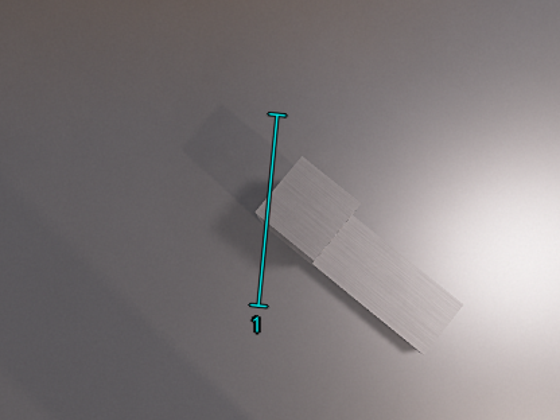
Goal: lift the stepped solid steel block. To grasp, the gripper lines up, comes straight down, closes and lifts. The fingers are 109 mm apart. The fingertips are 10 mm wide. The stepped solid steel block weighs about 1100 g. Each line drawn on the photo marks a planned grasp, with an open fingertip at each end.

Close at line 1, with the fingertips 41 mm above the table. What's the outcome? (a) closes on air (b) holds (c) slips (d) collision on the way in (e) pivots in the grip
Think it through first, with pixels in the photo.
Open fingertips: (258, 305) and (277, 114)
Way in: clear.
The fingers overlap it by 11 mm from their tips.
They meet a corner or a slope.
That's too steep for friction to hold.
Answer: c
